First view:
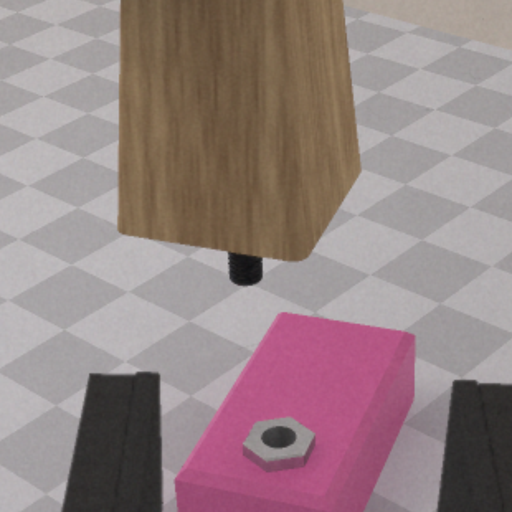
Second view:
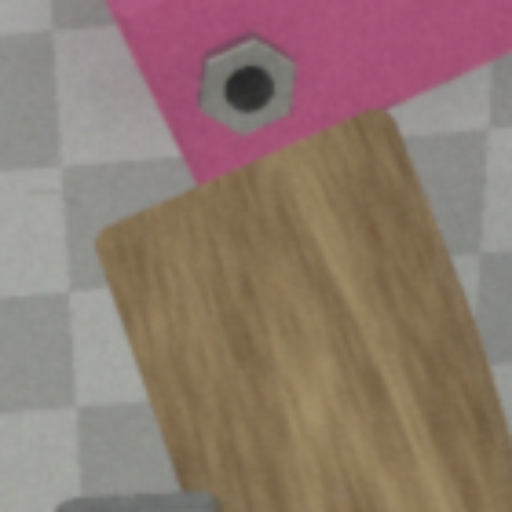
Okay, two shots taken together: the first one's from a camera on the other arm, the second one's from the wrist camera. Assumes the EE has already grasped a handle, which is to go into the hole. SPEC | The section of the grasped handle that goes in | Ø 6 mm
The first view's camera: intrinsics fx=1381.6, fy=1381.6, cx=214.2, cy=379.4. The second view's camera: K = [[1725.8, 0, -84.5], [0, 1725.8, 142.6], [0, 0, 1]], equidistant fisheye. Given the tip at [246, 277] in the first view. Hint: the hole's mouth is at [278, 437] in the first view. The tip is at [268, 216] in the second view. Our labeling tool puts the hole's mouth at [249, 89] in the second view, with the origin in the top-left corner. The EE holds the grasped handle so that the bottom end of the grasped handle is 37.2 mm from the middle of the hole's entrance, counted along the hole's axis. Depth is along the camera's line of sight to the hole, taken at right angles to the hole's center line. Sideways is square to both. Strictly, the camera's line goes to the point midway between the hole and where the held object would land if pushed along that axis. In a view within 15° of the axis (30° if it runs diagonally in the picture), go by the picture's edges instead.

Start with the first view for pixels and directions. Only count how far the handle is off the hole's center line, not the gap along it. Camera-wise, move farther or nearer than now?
Farther
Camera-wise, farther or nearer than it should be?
Nearer
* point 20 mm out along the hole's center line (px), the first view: [274, 351]
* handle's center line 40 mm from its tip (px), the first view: [235, 62]
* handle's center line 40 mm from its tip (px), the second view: [342, 434]
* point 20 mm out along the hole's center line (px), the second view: [277, 158]
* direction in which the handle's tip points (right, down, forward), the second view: [0.00, -0.46, 0.89]
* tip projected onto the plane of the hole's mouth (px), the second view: [217, 78]
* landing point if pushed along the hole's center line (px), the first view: [256, 444]
